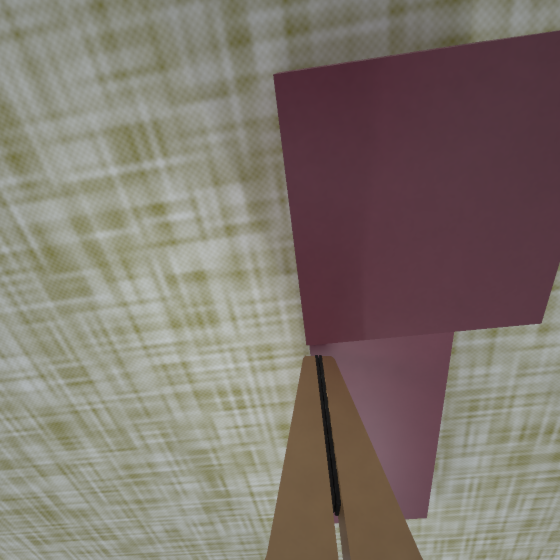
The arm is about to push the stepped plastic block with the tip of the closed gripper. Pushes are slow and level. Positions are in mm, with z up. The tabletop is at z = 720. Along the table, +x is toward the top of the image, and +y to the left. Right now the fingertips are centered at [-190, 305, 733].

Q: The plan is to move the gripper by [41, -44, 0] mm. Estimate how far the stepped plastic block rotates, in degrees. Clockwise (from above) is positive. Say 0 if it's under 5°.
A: 0

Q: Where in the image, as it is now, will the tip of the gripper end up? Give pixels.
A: [548, 207]
